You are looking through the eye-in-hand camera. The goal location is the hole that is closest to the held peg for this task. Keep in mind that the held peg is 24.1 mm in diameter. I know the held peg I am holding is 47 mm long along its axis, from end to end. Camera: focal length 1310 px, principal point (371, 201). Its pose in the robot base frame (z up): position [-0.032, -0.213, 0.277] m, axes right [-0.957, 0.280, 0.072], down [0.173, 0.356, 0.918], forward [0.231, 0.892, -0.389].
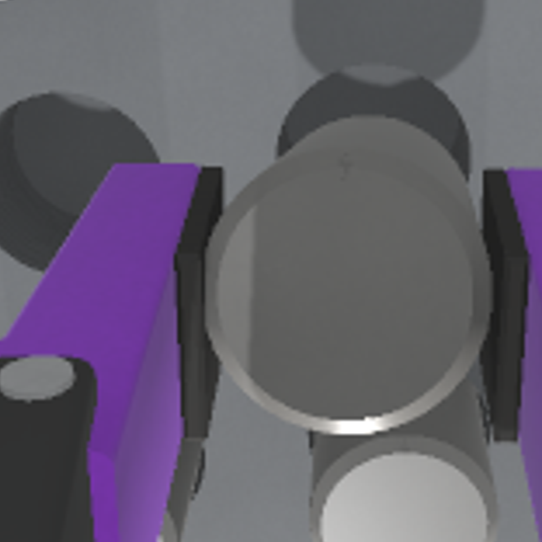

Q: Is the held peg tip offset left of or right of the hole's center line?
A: left

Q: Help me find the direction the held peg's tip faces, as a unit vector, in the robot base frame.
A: [0.17, 0.85, -0.50]

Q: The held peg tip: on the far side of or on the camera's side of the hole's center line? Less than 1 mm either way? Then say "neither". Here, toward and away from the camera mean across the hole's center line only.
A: neither

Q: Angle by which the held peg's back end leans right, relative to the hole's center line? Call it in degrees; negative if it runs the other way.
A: -3

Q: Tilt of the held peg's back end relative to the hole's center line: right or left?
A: left

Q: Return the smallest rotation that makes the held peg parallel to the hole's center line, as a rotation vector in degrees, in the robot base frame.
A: [-12, 2, -1]

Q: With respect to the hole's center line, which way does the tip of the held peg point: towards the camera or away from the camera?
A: away

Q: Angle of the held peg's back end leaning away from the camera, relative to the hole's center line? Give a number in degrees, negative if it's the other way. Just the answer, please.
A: -12
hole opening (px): (373, 160)
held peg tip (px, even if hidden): (369, 218)
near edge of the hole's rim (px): (371, 64)
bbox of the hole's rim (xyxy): [275, 64, 471, 251]
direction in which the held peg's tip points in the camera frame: [0.04, -0.12, 0.99]
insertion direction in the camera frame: [-0.01, -0.32, 0.95]
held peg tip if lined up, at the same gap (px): (375, 216)
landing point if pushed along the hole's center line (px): (368, 161)
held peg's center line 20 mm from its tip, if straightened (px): (370, 283)
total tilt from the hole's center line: 12 degrees
